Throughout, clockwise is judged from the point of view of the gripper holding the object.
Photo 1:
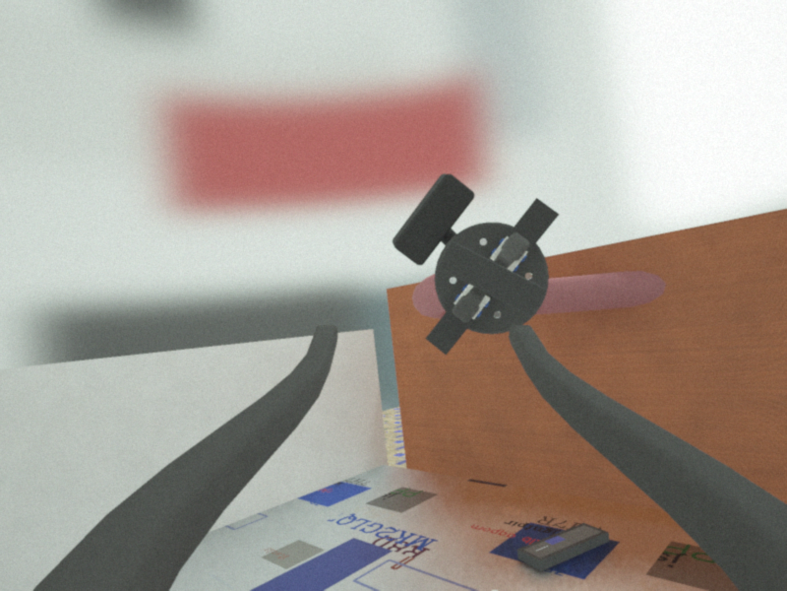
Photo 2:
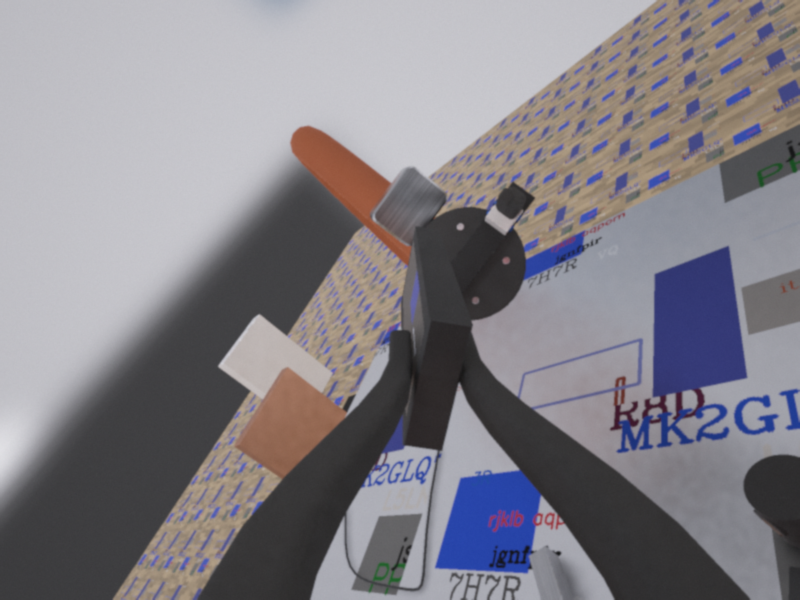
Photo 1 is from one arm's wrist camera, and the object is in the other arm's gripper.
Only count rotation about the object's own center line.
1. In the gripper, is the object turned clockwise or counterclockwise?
Clockwise
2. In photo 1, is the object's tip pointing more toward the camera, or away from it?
Toward
